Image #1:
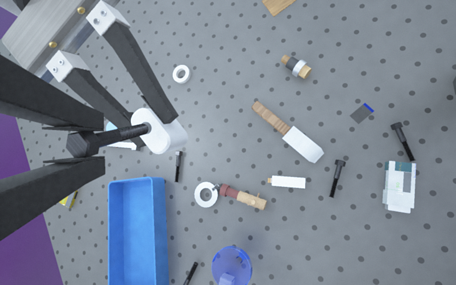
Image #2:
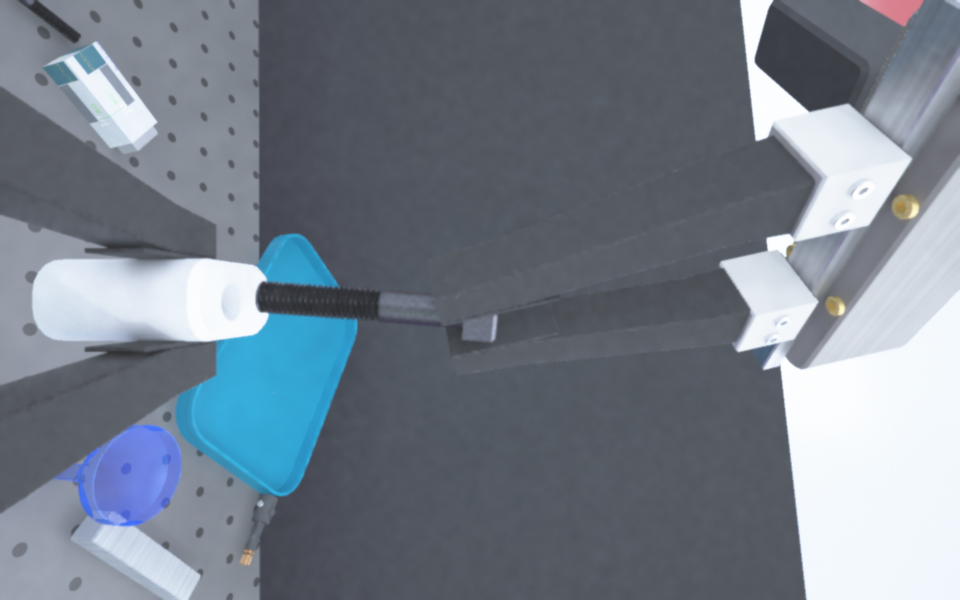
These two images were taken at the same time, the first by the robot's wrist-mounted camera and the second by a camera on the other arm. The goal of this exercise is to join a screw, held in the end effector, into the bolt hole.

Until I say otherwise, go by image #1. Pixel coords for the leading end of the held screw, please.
(143, 129)

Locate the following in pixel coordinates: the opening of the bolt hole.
(145, 128)

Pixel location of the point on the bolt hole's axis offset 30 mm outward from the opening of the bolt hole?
(118, 130)

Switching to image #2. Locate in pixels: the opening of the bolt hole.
(231, 302)

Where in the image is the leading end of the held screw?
(261, 296)

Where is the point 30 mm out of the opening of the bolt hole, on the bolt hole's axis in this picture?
(358, 302)

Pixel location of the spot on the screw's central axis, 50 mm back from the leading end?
(471, 313)

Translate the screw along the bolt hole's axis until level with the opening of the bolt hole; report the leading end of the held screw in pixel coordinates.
(235, 296)

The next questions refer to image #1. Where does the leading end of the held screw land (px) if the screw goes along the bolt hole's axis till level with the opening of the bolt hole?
(148, 128)

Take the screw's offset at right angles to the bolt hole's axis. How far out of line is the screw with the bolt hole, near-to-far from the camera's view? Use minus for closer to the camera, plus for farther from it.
-2.0 mm

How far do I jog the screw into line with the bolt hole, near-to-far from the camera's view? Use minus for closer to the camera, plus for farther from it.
+2.0 mm

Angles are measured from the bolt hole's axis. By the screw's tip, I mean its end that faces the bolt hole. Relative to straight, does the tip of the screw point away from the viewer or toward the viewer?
toward

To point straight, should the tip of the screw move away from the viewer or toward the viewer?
away

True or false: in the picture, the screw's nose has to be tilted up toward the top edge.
False

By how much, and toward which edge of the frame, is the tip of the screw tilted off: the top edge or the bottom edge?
6° toward the top edge

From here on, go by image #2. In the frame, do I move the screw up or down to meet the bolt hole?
down
